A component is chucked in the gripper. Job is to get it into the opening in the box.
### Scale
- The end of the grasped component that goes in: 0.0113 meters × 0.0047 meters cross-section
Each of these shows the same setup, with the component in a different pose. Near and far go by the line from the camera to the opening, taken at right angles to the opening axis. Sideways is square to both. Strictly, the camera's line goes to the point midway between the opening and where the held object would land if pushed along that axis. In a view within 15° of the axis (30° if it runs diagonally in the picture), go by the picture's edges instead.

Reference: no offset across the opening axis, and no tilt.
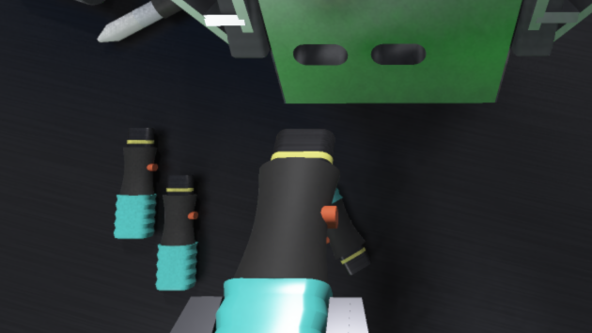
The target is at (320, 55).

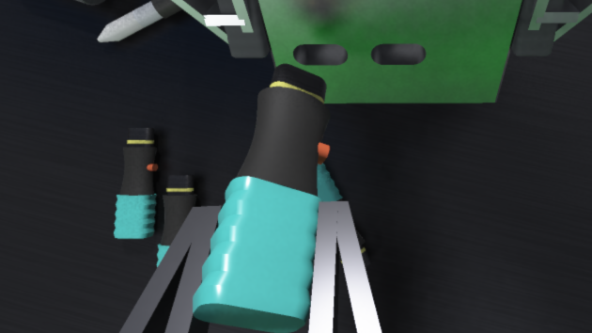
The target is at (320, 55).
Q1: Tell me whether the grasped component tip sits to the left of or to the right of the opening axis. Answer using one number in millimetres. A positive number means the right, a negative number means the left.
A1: -3
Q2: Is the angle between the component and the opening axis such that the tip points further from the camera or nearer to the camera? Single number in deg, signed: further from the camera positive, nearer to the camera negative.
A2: 0
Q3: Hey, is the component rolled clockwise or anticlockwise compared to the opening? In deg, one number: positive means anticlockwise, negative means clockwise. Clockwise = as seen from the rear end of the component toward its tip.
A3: -31
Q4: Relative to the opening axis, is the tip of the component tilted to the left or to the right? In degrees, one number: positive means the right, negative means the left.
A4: 0
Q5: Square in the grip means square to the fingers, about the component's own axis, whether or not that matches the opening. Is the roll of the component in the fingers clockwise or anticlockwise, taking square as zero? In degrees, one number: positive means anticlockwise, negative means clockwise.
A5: -31
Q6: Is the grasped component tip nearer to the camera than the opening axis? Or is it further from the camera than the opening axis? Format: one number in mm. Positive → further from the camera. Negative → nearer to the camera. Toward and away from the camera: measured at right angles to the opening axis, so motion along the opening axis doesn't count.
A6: -3
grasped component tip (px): (301, 77)
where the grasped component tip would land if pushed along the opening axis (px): (308, 43)
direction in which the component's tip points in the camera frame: [0.01, -0.74, 0.67]

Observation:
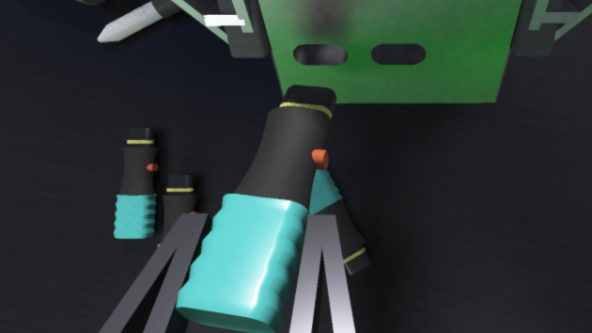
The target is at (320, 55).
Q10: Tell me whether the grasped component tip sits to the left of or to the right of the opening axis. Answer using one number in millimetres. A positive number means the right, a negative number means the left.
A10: 0
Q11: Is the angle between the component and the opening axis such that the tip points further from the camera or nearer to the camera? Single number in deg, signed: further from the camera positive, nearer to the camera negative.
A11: -2
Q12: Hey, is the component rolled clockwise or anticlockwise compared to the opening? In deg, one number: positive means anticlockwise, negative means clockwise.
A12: 1
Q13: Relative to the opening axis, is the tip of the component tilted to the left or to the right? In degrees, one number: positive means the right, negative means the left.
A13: 8
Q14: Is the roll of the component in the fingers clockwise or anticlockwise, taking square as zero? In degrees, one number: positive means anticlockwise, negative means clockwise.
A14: 1
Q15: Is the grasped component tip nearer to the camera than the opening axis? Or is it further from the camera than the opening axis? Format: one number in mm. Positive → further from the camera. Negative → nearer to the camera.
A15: 2
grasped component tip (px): (312, 93)
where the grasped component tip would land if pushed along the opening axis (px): (317, 61)
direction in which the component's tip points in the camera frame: [0.16, -0.74, 0.66]

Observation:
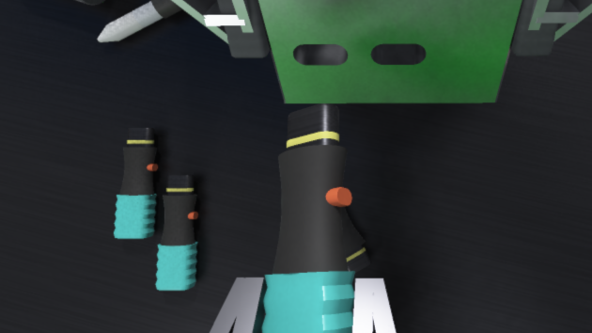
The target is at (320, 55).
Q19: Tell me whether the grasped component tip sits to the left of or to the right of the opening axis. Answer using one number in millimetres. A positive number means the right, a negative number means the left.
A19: 1
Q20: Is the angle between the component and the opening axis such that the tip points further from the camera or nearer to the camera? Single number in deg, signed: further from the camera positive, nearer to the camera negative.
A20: -20
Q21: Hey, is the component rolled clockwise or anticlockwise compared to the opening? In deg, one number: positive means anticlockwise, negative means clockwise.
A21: 31
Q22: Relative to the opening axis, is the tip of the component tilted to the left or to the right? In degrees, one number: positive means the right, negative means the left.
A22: -8
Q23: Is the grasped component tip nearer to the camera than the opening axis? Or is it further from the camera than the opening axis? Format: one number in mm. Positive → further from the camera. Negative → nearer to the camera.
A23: -3
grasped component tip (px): (313, 111)
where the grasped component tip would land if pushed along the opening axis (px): (324, 44)
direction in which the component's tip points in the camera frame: [-0.04, -0.93, 0.36]

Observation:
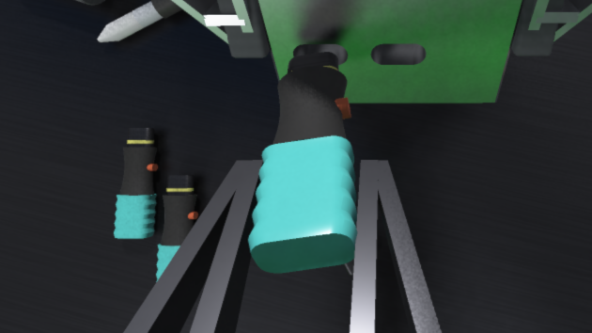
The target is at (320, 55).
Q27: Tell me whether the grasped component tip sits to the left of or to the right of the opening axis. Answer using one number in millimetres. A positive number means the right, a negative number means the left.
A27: -1
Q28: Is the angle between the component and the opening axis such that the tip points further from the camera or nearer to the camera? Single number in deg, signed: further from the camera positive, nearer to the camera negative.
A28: 7
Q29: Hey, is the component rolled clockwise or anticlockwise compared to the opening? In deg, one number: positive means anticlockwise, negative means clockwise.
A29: 5
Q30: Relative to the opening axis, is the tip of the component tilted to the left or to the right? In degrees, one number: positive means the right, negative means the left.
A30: -4
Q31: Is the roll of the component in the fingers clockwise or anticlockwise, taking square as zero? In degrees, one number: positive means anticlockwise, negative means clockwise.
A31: 5
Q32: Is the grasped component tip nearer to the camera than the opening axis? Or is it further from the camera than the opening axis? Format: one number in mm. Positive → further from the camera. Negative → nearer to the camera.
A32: -1
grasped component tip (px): (313, 62)
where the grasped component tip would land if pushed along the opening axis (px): (315, 50)
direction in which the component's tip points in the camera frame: [-0.09, -0.67, 0.74]

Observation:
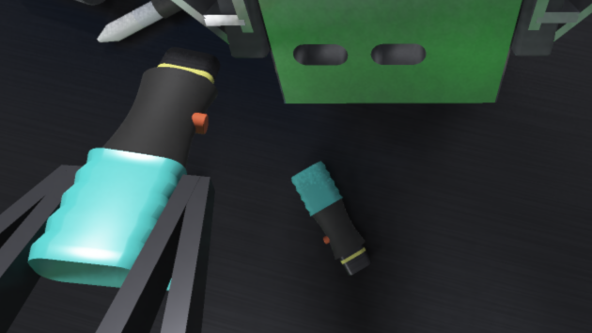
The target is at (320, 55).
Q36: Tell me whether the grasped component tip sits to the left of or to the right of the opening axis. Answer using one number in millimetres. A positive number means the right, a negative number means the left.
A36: -26
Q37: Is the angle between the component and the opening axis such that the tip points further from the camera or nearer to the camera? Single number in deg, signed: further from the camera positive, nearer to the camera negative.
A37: 0
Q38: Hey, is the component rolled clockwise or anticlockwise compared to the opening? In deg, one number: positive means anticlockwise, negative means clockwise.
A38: -16
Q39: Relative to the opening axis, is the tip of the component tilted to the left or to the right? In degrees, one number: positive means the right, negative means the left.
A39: 0
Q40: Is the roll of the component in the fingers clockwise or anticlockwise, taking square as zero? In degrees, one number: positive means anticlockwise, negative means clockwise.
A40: -12
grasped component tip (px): (194, 58)
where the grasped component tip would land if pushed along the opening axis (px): (202, 41)
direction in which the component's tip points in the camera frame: [0.01, -0.74, 0.67]

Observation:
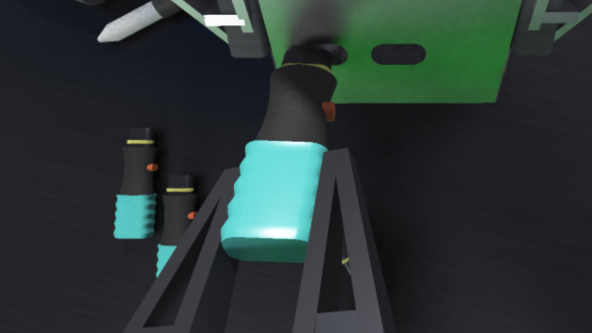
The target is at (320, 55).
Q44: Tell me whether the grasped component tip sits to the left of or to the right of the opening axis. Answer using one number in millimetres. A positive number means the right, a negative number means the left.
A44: -3
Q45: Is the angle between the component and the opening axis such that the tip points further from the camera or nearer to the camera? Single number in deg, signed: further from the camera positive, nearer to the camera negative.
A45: 0
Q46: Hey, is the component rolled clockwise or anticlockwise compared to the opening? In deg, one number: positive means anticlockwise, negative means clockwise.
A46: -4
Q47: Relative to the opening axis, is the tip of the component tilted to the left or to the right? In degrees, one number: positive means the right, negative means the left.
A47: 0
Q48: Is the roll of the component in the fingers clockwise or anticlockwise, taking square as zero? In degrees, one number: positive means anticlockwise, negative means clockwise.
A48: -19
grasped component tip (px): (308, 56)
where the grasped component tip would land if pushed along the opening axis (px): (309, 54)
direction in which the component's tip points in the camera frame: [0.01, -0.74, 0.67]

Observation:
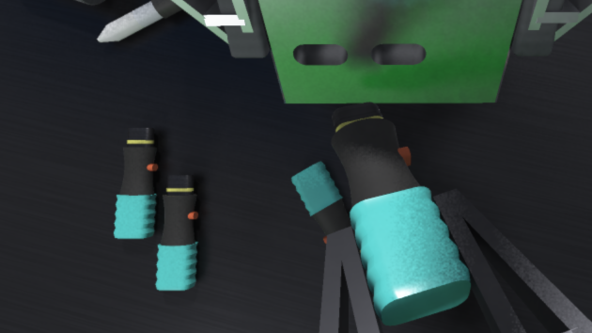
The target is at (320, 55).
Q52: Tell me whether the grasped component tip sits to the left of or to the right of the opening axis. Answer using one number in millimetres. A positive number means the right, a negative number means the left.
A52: 10
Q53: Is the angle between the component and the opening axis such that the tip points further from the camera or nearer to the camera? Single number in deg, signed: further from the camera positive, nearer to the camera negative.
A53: 11
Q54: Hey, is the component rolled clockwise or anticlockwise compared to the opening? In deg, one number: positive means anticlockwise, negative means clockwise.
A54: 0
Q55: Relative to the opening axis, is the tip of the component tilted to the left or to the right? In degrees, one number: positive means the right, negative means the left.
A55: -15
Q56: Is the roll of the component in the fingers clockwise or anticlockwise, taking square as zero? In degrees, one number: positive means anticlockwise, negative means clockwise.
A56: -9
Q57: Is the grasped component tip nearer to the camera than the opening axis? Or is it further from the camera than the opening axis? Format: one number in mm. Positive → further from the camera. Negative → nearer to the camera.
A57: 8
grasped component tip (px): (354, 112)
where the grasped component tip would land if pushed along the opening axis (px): (356, 84)
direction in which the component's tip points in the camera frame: [-0.27, -0.62, 0.74]
